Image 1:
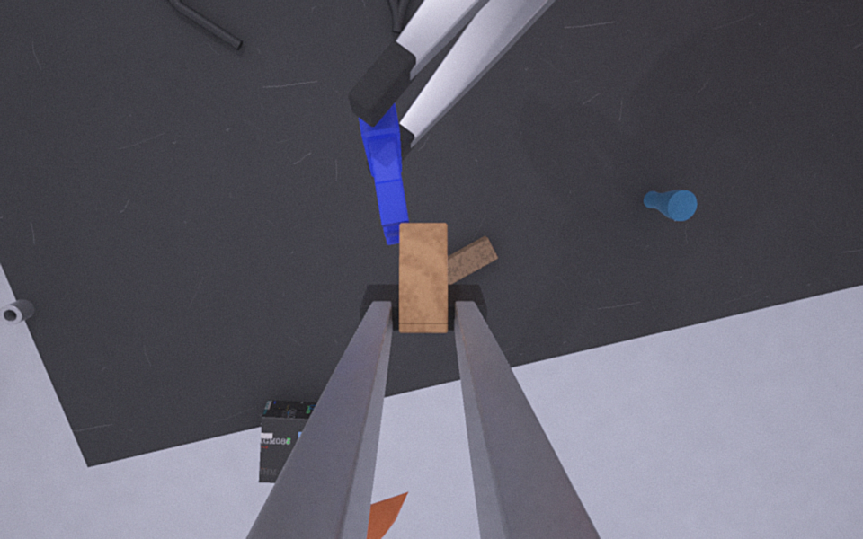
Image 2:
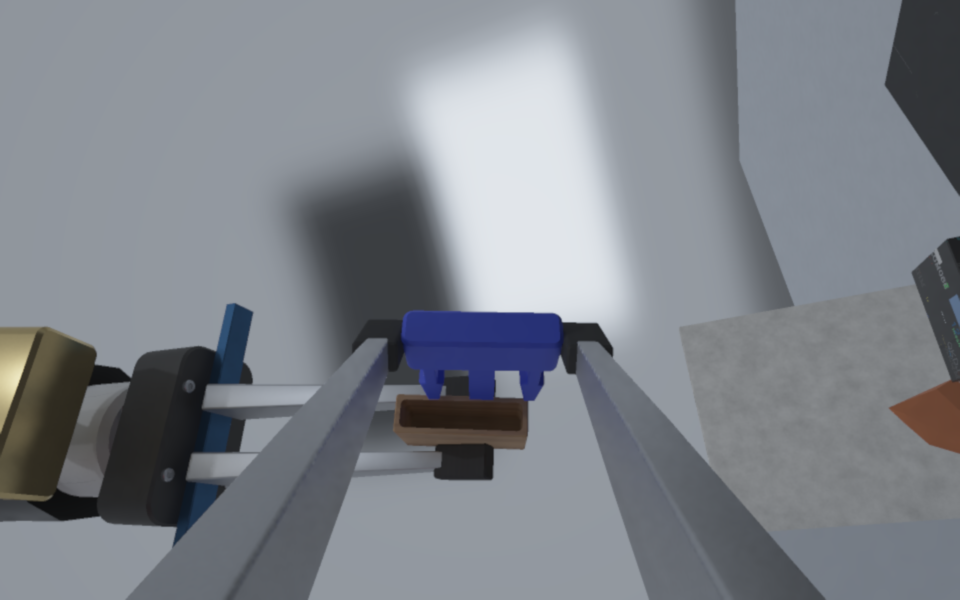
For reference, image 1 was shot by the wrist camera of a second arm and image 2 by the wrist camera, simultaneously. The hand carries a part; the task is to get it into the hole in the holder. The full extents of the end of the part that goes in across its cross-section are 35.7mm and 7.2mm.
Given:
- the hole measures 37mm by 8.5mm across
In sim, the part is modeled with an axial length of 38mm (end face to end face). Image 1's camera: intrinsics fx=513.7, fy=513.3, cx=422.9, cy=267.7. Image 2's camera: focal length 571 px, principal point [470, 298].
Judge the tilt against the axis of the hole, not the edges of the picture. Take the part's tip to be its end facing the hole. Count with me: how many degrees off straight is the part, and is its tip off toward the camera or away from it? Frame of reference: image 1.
2 degrees, toward the camera.

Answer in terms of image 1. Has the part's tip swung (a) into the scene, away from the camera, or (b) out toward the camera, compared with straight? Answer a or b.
b

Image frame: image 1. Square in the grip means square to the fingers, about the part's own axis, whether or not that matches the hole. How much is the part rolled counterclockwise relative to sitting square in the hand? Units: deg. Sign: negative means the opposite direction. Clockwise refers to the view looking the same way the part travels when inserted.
0

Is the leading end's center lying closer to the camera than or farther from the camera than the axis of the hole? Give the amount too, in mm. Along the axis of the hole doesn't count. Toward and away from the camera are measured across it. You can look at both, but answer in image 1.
Farther, 6.2 mm

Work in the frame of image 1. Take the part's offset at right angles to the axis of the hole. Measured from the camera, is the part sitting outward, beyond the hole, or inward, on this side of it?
Outward

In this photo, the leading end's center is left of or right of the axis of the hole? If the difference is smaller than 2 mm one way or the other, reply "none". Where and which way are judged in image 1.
Left

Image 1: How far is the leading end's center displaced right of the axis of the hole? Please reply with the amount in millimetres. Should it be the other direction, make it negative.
-7.6
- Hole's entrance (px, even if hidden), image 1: [423, 235]
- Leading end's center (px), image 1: [396, 234]
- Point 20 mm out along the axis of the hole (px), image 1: [423, 165]
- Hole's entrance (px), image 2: [460, 415]
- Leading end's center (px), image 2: [481, 389]
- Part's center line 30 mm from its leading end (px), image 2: [482, 342]
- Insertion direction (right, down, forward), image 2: [0.05, 0.39, 0.92]
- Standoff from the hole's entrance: 1.2 mm
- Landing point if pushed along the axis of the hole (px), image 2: [481, 390]
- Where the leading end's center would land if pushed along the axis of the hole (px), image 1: [396, 238]

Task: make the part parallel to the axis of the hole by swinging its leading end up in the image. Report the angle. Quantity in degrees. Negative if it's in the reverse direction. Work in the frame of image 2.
9
